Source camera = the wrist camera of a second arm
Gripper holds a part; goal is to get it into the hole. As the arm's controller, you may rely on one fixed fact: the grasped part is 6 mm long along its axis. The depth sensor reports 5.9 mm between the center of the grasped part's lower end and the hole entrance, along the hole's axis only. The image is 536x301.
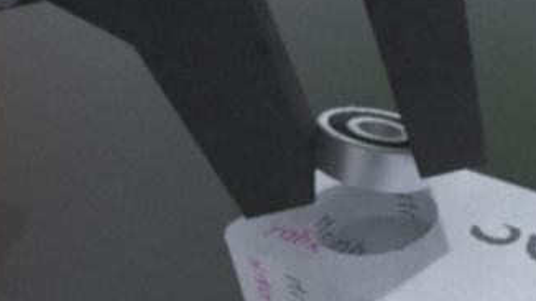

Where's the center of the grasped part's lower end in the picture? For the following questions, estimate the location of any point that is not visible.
(373,167)
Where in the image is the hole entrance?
(375,217)
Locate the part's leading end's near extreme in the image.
(380,191)
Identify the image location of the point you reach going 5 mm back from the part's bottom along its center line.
(378,136)
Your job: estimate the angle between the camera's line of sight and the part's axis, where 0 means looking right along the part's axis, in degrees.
69°
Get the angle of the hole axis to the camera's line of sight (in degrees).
57°
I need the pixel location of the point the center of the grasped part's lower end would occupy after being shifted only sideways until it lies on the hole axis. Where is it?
(369,184)
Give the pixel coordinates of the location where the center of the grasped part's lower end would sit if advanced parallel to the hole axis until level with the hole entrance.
(379,199)
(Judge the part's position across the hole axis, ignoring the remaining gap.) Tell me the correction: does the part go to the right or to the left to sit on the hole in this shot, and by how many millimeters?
To the left, 1.0 millimeters
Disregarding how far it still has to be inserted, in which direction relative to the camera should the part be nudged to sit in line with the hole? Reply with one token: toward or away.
toward
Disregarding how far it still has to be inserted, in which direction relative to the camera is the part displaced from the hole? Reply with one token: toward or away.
away
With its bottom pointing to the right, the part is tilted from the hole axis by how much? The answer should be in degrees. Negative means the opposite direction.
-18
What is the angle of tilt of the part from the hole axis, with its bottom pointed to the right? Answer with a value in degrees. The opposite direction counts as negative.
-18
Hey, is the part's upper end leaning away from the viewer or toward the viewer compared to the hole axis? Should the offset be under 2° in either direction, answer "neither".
Away
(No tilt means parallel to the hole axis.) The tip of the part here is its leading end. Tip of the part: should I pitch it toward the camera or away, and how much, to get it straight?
Away, 7°
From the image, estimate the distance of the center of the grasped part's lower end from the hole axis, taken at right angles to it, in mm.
5.0 mm
